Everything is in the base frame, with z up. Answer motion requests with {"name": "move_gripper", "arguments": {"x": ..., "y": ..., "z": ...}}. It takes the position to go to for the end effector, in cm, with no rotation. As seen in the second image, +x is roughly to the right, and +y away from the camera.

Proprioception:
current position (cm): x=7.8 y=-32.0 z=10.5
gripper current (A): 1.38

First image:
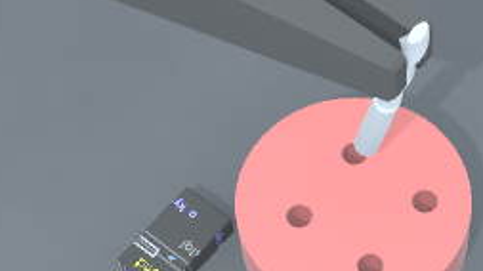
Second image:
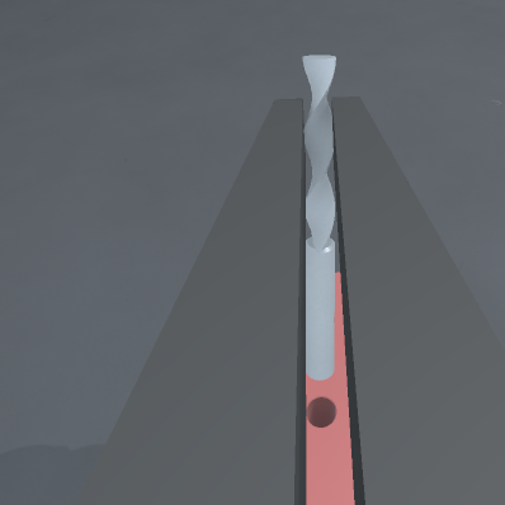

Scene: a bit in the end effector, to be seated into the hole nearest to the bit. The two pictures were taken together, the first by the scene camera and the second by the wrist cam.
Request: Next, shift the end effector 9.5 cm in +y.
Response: {"name": "move_gripper", "arguments": {"x": 7.8, "y": -22.5, "z": 10.5}}
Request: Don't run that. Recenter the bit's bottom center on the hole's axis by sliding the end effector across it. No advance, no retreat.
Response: {"name": "move_gripper", "arguments": {"x": 7.8, "y": -32.5, "z": 10.5}}
